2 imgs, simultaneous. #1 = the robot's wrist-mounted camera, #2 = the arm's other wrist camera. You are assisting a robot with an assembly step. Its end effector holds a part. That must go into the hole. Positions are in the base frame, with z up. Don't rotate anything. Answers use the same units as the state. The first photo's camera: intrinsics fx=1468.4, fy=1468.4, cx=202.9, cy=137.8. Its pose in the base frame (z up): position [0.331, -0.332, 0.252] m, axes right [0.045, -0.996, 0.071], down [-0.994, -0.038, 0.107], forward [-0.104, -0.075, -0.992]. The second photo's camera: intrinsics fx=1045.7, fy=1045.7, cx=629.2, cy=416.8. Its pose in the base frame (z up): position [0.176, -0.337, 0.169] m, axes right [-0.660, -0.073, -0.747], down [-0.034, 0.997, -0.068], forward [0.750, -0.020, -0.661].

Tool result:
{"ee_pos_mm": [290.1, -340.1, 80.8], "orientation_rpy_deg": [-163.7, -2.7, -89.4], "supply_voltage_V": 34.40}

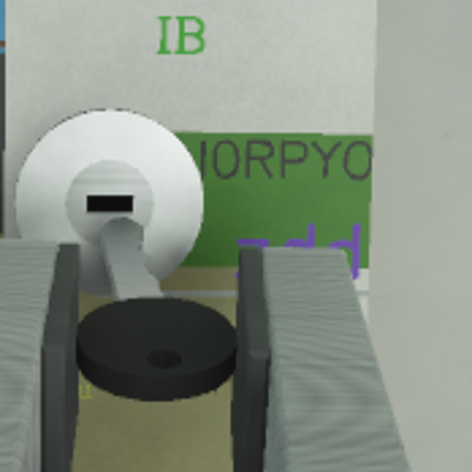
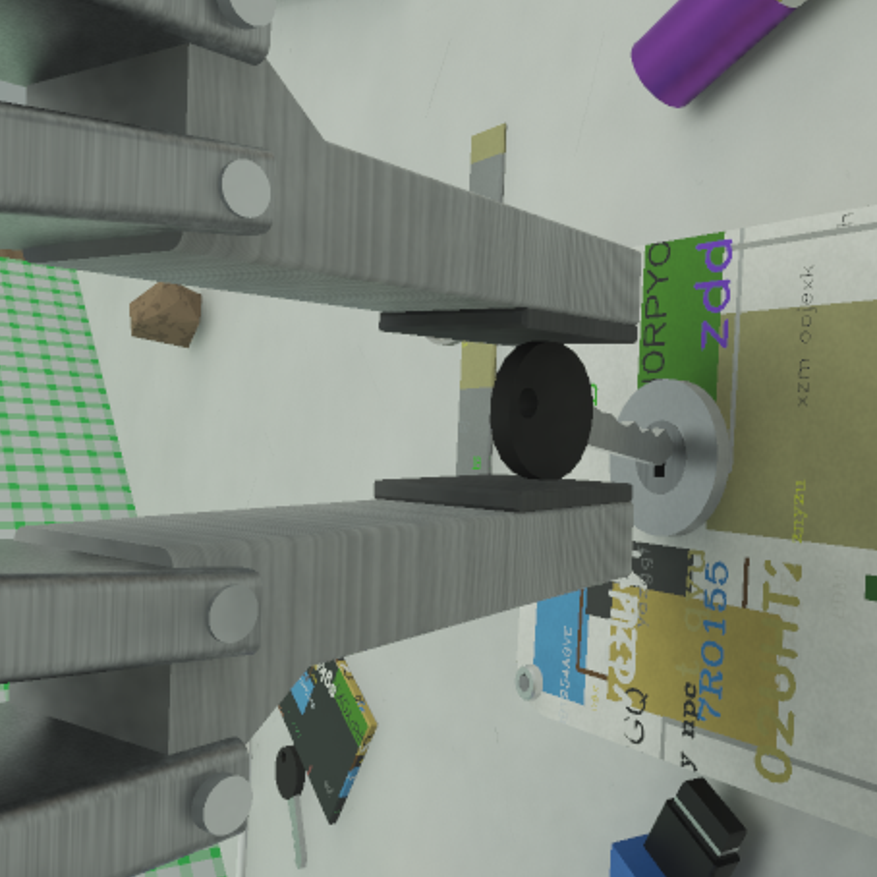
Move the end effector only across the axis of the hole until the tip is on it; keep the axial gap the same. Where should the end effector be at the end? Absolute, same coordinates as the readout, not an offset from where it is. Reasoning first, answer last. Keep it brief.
Now at [290.1, -340.1, 80.8]
Move by [2.7, 1.4, 0.0]
x: 290.1 + 2.7 = 292.8
y: -340.1 + 1.4 = -338.7
z: 80.8 + 0.0 = 80.8
Final answer: [292.8, -338.7, 80.8]

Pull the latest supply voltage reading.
34.40 V
